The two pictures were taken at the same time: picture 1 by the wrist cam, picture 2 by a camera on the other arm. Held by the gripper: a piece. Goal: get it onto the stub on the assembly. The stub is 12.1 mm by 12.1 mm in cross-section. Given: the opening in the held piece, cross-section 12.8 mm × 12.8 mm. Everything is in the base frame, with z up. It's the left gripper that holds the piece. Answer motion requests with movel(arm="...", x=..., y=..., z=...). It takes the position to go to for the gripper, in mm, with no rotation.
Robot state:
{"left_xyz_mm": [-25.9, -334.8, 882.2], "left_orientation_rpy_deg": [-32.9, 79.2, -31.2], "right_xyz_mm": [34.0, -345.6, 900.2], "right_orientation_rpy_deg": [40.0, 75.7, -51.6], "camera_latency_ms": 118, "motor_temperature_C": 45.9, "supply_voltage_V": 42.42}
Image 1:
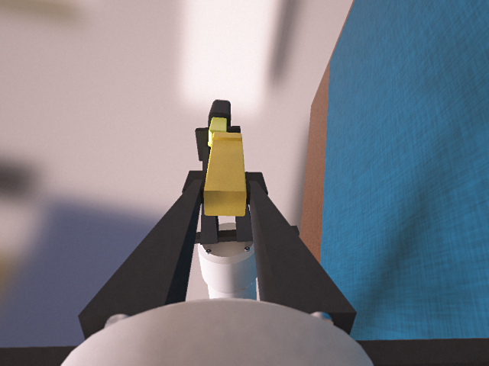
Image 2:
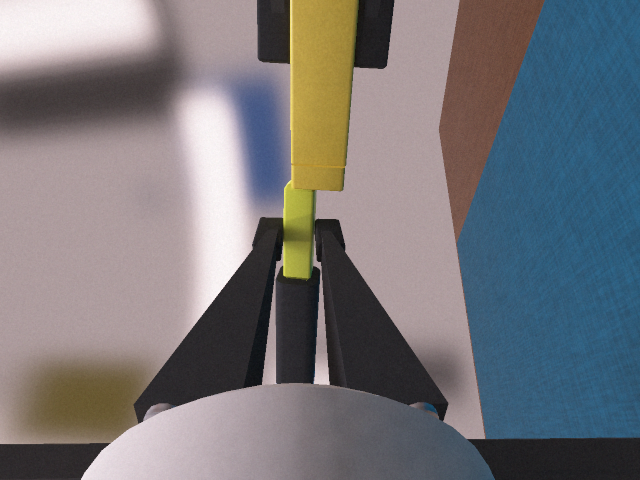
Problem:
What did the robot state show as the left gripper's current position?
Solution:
[-25.9, -334.8, 882.2]
